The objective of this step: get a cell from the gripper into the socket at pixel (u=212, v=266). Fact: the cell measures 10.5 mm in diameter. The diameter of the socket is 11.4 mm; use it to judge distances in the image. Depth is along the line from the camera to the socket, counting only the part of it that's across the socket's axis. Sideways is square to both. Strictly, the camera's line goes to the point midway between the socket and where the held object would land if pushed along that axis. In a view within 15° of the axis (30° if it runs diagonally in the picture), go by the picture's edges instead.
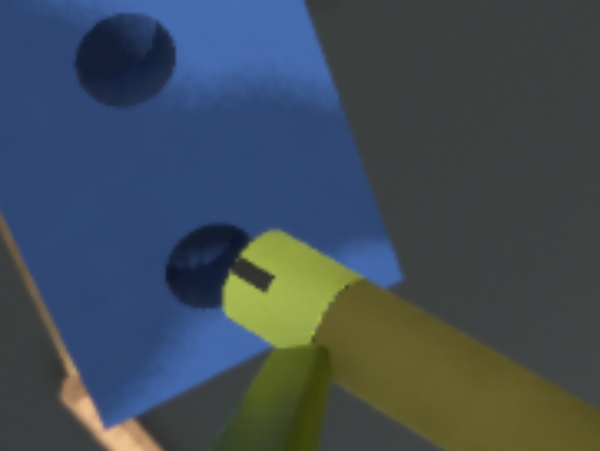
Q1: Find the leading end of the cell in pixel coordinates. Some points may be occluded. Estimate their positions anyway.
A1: [254, 273]

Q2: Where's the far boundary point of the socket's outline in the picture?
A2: [232, 300]

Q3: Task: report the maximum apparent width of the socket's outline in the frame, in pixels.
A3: 97 px

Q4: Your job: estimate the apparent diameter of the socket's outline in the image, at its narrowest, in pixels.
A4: 80 px

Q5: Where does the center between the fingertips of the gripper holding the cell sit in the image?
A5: [473, 364]

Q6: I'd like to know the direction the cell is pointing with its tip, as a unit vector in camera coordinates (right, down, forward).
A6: [-0.82, -0.34, 0.46]

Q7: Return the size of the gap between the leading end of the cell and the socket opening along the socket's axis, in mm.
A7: 22.7 mm

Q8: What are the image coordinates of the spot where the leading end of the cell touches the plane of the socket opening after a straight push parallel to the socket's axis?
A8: [203, 189]

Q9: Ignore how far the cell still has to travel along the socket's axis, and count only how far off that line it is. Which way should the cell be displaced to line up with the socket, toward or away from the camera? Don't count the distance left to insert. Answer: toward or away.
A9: away

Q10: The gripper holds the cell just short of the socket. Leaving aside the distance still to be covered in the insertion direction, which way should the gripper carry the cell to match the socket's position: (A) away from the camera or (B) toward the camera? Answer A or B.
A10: A

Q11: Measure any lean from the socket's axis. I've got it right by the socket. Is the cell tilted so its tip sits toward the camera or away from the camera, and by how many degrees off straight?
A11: Tip toward the camera, 25°

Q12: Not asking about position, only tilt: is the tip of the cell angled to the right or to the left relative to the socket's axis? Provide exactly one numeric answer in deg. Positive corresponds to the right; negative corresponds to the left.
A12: -24

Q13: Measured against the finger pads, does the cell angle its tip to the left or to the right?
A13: Left
